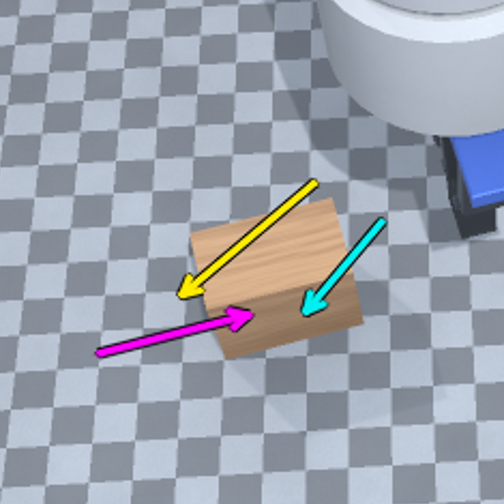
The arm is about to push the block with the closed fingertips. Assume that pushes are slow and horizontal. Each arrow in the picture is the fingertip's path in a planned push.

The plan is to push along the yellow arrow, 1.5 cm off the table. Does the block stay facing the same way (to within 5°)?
No
